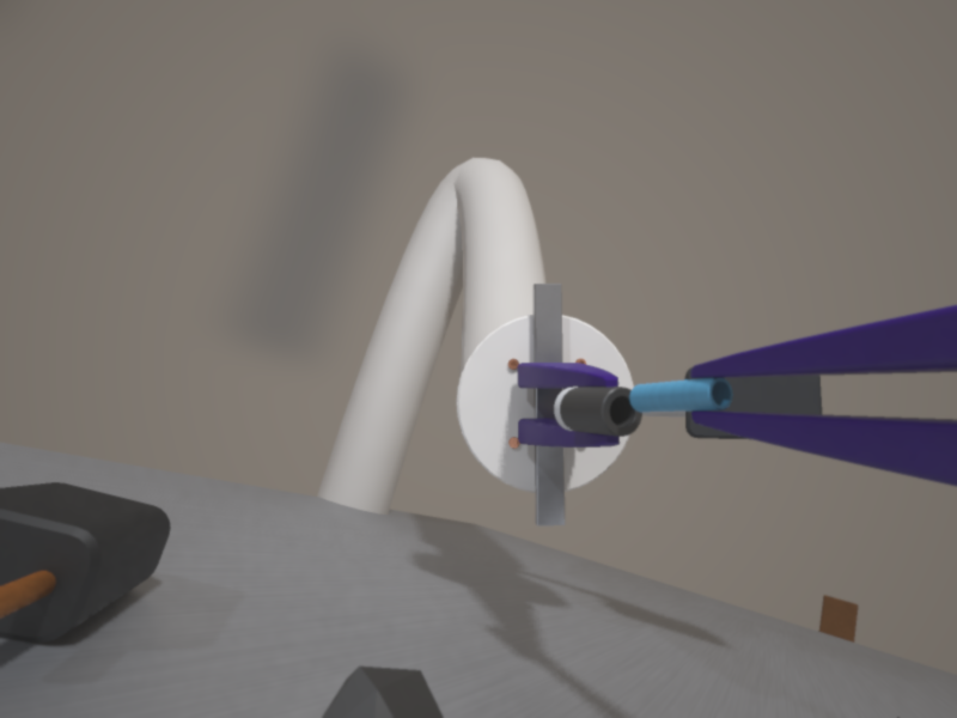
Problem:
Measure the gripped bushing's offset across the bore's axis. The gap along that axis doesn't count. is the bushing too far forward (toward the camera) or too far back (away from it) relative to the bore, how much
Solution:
too far back, 2 mm
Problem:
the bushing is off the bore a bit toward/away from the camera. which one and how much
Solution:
away, 2 mm
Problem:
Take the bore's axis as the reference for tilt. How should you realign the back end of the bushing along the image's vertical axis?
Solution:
Tilt it down
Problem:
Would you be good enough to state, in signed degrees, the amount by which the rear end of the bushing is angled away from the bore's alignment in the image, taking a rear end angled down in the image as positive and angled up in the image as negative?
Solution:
-3°
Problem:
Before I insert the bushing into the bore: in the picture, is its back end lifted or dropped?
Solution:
Lifted
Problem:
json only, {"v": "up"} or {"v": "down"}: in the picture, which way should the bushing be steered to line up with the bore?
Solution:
{"v": "down"}
